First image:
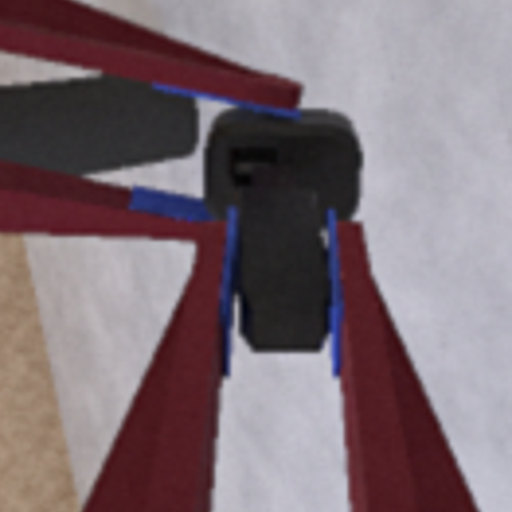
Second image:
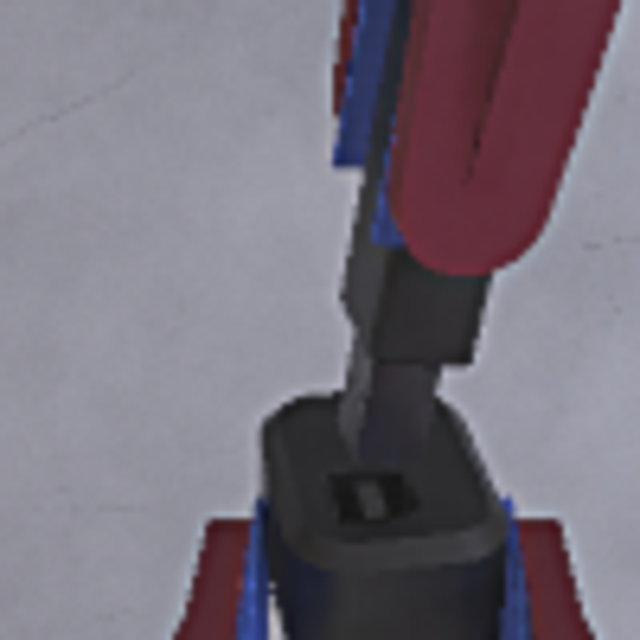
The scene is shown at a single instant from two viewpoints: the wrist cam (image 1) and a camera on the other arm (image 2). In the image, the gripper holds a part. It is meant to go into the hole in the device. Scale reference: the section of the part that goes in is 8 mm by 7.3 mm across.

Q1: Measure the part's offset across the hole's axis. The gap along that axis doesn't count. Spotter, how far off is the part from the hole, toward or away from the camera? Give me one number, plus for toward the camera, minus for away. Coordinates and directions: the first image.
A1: -1.5 mm
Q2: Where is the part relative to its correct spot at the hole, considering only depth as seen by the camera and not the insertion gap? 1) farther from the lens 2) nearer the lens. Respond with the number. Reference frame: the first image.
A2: 1
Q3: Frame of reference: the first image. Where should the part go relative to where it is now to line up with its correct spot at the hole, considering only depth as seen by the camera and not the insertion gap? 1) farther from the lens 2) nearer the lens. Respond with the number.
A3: 2
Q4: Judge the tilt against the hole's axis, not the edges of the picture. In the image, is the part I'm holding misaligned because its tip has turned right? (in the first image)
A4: No
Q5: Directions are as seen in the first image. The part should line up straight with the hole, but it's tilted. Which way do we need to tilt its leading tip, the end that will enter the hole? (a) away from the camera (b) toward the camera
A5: a
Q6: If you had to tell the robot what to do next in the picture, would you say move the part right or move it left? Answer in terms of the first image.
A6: I'd say move it left.
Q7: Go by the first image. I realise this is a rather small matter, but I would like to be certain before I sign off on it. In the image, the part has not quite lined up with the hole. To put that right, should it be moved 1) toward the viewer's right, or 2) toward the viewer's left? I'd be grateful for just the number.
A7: 2
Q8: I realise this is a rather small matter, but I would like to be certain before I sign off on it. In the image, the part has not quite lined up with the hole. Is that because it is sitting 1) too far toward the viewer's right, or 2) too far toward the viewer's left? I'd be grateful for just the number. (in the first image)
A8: 1
